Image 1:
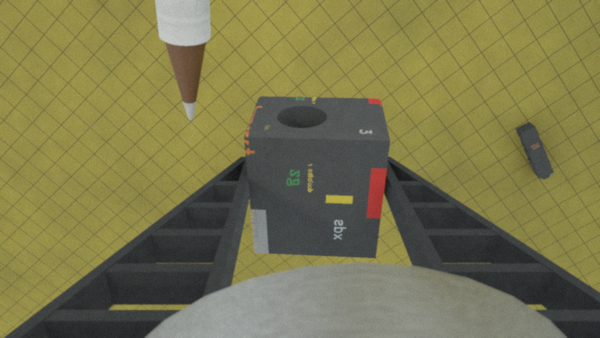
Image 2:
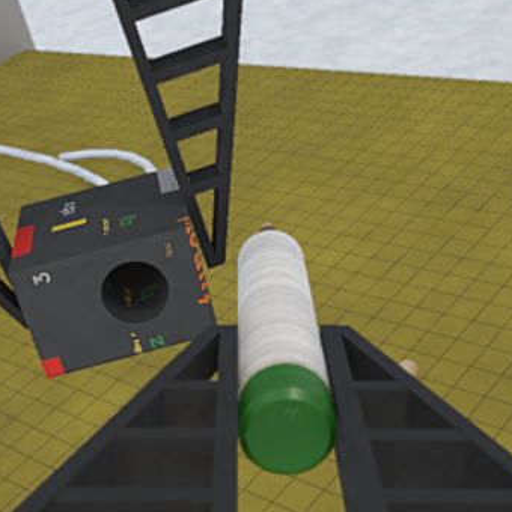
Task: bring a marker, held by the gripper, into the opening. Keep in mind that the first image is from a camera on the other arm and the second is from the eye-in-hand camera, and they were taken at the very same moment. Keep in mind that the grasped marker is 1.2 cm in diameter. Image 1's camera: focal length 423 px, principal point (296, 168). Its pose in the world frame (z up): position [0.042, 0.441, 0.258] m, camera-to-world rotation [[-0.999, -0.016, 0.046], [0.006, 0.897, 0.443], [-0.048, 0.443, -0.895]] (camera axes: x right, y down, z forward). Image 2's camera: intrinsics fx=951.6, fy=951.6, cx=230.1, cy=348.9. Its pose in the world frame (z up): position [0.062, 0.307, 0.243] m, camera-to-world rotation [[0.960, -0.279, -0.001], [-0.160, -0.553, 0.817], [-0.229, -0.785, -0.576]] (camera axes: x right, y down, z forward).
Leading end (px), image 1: (190, 118)
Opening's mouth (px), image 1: (302, 116)
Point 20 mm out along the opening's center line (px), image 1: (301, 47)
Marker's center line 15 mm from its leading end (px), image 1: (187, 68)
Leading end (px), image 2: (267, 225)
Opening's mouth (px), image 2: (135, 292)
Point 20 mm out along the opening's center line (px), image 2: (139, 334)
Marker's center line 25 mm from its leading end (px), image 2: (270, 264)
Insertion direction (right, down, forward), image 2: [-0.13, -0.46, 0.88]
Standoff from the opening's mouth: 2.4 mm
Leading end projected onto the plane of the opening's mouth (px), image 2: (265, 221)
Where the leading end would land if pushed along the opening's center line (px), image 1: (191, 126)
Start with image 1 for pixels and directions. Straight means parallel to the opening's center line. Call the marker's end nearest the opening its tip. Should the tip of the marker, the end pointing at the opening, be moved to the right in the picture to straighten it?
Yes
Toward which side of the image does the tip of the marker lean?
Left
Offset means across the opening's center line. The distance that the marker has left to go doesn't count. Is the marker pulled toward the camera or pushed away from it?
pulled
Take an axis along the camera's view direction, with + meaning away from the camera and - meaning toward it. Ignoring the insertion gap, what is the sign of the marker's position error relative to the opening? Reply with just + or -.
-
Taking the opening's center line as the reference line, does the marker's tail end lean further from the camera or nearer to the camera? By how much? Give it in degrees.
6.8° nearer
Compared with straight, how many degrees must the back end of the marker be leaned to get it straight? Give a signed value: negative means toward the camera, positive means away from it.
+6.8°
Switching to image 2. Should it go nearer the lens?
No
